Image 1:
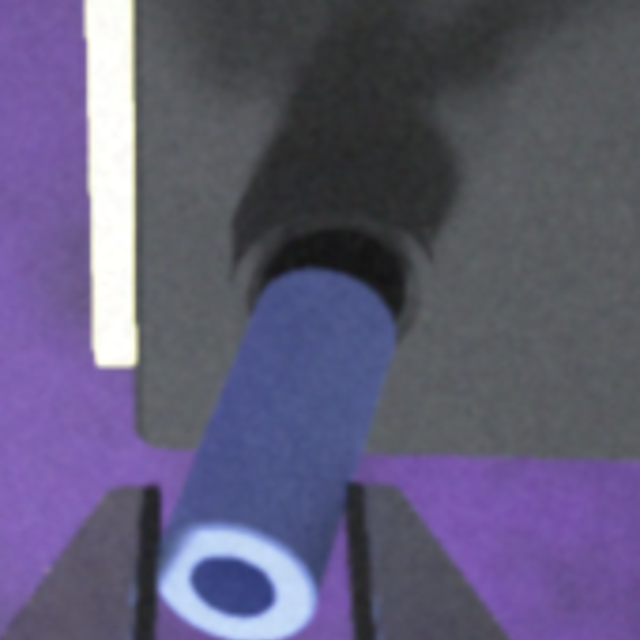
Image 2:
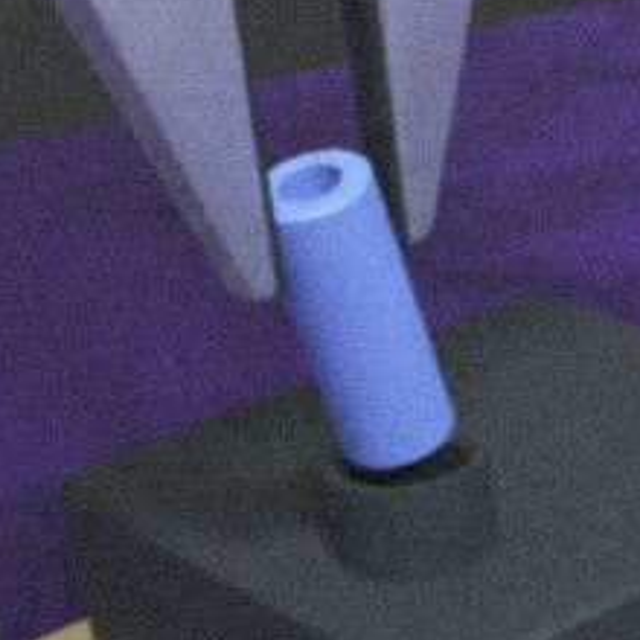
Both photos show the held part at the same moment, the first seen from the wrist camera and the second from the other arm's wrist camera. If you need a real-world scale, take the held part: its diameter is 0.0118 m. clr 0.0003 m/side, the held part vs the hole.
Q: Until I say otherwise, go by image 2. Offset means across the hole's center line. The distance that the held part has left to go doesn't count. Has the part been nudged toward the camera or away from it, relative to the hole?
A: Toward it

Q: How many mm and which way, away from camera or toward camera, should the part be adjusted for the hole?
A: 1.0 mm away from the camera.

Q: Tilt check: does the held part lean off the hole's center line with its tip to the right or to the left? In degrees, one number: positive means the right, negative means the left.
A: 9.3

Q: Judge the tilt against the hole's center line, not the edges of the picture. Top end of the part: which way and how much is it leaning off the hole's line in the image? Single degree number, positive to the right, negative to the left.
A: -9.3°

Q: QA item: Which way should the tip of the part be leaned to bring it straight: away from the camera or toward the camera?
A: The tip should be leaned 11.8° toward the camera.

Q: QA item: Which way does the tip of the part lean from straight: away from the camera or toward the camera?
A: The tip leans 11.8° away from the camera.

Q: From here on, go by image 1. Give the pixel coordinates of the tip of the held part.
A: (324, 328)

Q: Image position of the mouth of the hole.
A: (334, 299)

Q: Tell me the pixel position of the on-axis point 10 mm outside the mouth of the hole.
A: (339, 370)

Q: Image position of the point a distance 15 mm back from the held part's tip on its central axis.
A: (281, 449)

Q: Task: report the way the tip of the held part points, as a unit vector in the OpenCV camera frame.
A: [0.24, -0.66, 0.71]

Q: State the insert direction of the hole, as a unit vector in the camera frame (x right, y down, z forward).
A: [-0.01, -0.63, 0.78]

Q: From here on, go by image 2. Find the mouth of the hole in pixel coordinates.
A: (405, 455)

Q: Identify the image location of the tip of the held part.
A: (397, 430)

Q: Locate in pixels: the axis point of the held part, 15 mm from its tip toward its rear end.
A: (354, 310)

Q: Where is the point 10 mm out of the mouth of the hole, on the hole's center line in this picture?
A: (392, 365)

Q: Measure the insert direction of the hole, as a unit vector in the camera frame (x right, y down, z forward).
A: [0.08, 0.88, 0.47]

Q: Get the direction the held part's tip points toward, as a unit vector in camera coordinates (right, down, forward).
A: [0.20, 0.73, 0.65]

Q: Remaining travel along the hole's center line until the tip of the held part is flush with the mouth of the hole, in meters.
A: 0.0033 m

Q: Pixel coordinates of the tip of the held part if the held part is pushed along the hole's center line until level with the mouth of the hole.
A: (402, 460)

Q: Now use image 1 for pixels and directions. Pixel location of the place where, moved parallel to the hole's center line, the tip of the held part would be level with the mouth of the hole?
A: (323, 305)

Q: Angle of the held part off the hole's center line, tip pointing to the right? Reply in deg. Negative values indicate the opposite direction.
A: 14.7

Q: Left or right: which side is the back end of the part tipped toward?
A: Left
